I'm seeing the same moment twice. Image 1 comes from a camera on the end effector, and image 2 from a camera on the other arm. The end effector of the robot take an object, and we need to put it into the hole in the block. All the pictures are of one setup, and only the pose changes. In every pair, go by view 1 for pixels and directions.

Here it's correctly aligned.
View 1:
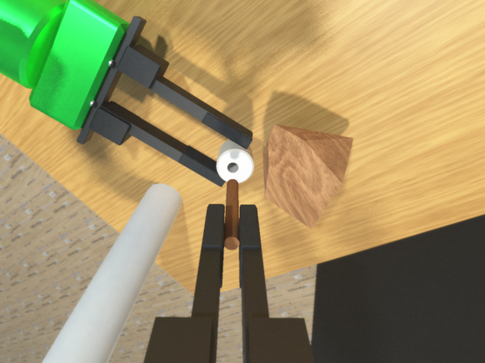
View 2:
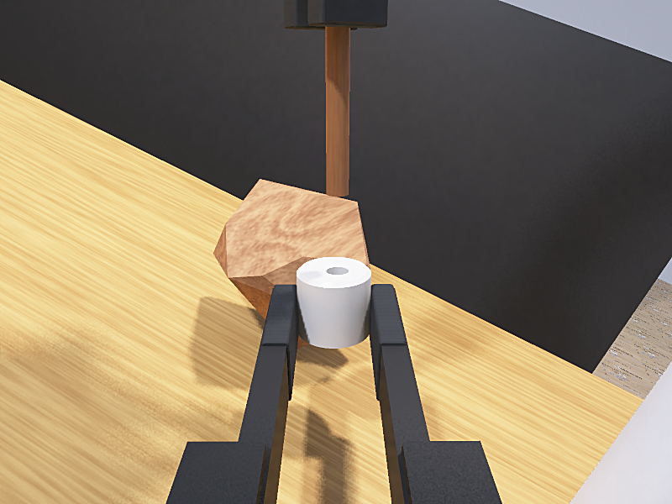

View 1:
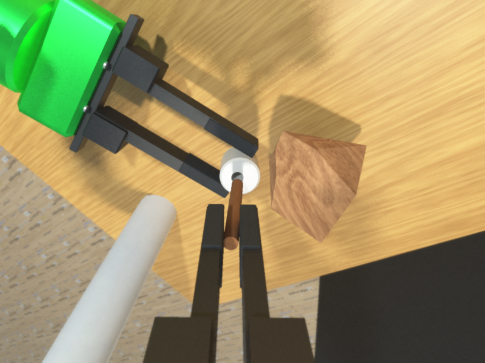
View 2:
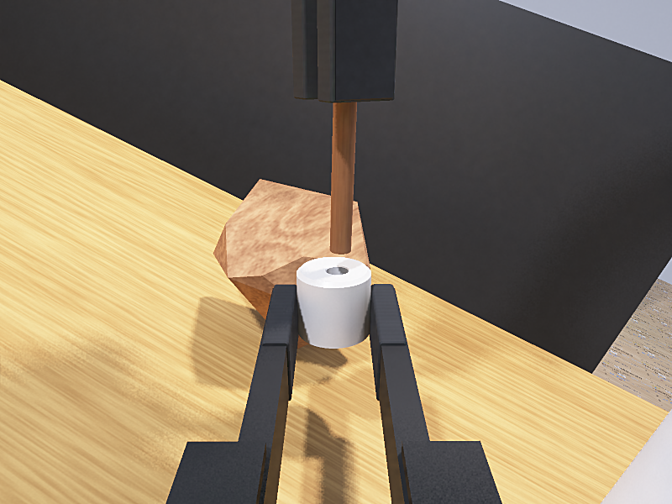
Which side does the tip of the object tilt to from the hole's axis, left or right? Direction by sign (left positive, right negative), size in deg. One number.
-3
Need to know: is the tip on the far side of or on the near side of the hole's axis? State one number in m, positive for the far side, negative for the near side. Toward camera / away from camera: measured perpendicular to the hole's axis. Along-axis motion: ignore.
0.0013
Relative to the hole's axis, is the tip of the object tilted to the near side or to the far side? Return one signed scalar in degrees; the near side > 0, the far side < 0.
0
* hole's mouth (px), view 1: (237, 177)

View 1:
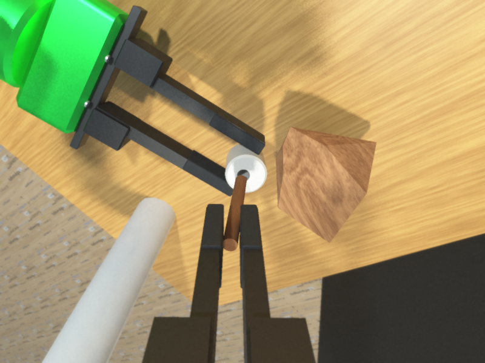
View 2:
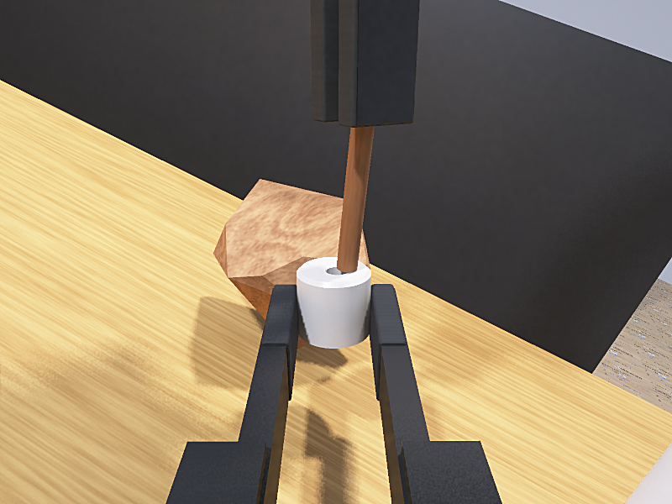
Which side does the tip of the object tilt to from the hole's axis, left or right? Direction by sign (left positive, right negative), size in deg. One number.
-5
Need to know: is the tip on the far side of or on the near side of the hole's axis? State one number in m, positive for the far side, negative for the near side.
0.0031
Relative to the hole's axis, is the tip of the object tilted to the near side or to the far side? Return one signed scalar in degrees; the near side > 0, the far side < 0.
3
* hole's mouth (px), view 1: (243, 175)

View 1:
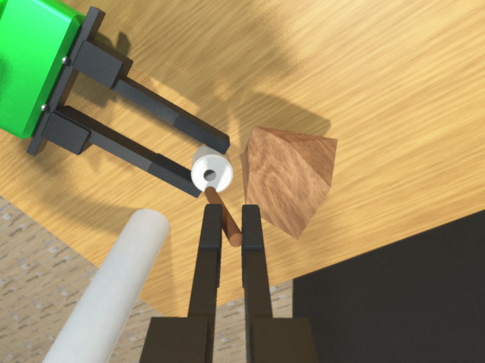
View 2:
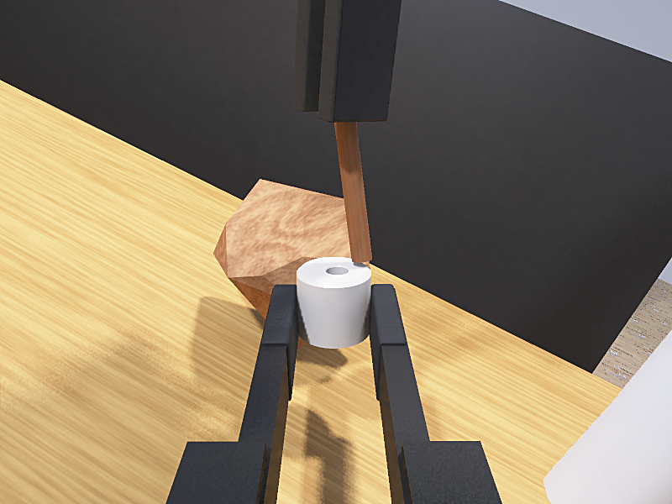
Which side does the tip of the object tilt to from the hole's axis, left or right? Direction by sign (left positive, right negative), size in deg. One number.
9
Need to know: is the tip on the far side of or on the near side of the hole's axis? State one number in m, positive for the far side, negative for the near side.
0.0110
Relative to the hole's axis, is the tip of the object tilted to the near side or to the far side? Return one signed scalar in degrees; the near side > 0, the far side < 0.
-3
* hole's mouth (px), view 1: (209, 175)

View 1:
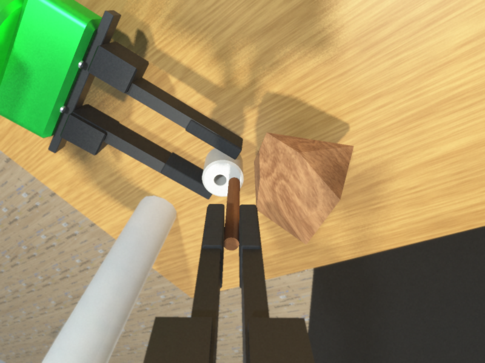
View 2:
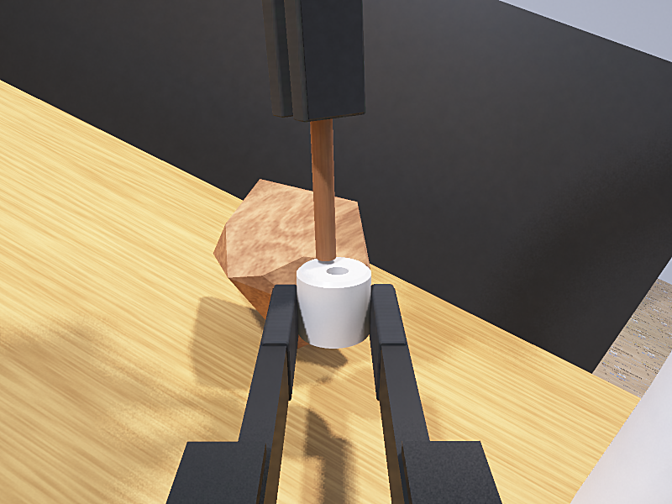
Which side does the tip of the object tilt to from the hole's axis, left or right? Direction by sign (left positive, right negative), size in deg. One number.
-1
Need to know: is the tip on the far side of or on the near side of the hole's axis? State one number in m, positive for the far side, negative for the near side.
0.0003
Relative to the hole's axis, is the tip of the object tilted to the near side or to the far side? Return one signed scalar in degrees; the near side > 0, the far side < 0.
-2
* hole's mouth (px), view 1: (220, 180)

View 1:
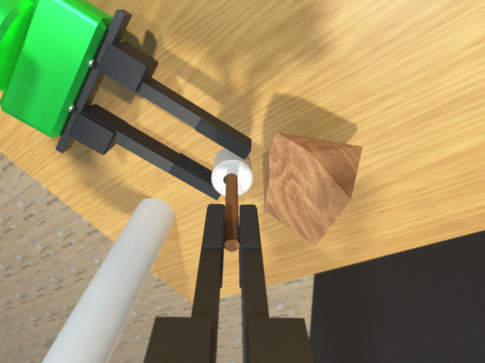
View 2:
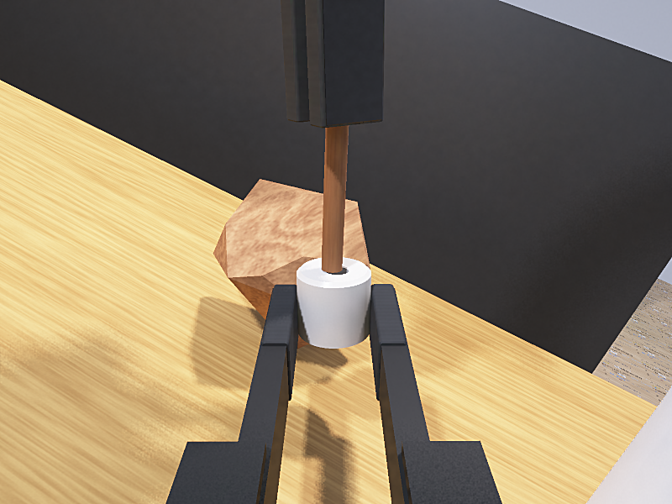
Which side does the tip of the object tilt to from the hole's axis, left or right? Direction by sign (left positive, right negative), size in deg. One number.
0
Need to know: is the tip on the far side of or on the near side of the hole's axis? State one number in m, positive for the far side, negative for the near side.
-0.0016
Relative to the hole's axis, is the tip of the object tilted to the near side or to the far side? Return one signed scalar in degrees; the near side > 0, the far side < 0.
3
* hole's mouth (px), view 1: (229, 180)
